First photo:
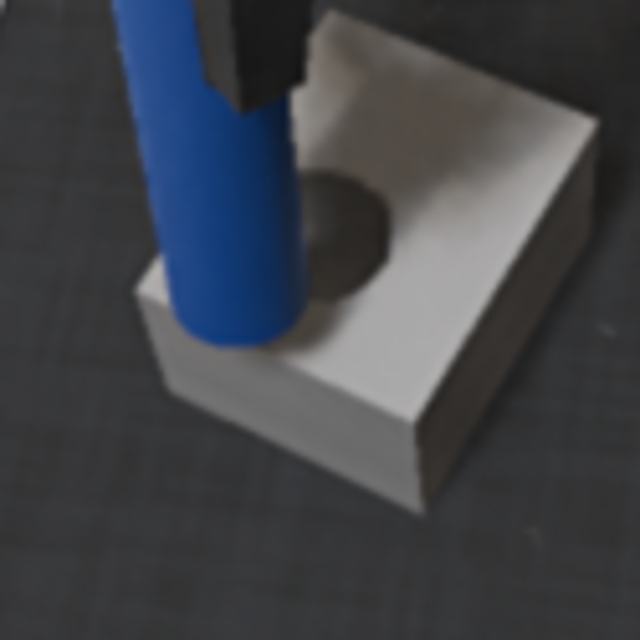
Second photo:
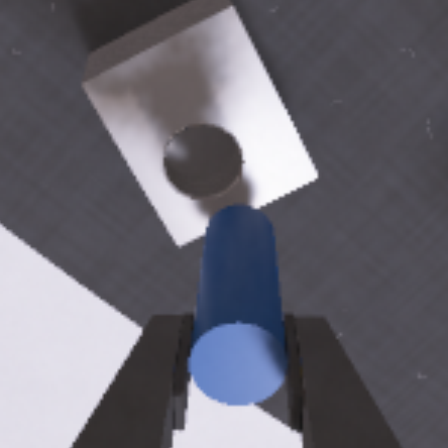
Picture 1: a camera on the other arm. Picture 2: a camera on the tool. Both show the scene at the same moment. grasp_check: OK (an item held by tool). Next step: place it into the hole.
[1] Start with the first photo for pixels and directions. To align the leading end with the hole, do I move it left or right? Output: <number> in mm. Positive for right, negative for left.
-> 11.8
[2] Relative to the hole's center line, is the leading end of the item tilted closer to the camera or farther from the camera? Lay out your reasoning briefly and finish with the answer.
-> Leading end at (240, 292)
30 mm back along its center line: (217, 138)
If it were straight, that would be at (210, 169)
The difference has a component of 31.5 px farther from the camera
At about 6.97 px/mm, that's 31.5 / 6.97 = 4.5 mm
Its rear end leans asin(4.5 / 30) = 9° that way, so its leading end points closer to the camera
Answer: closer
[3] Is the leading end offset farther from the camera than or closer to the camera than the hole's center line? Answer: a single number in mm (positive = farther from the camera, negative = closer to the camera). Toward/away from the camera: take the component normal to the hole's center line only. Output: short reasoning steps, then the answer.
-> The first photo: leading end at (240, 292), hole at (317, 234)
The second photo: leading end at (239, 237), hole at (203, 162)
Let g be the gap along the axis, d the offset away from the first photo's camera, and s the offset to the right in the first photo
s ≈ -11.8 mm
In the first photo it looks -6.0 mm out along the axis: 0.52 g + 0.85 d + 0.03 s = -6.0
In the second photo it looks 21.3 mm out along the axis: 0.39 g - 0.5 d - 0.78 s = 21.3
Solving: g = 12.6 mm, d = -14.4 mm
Answer: -14.4
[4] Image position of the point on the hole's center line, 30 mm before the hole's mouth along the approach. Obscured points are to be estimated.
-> (297, 113)
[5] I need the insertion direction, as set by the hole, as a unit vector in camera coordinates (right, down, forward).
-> [0.07, 0.45, 0.89]
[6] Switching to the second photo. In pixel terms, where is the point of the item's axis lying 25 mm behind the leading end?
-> (239, 276)
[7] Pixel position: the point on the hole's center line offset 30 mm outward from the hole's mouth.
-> (212, 210)
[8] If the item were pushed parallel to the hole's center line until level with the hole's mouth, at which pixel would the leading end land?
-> (234, 215)
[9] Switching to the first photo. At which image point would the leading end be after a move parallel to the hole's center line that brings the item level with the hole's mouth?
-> (250, 338)
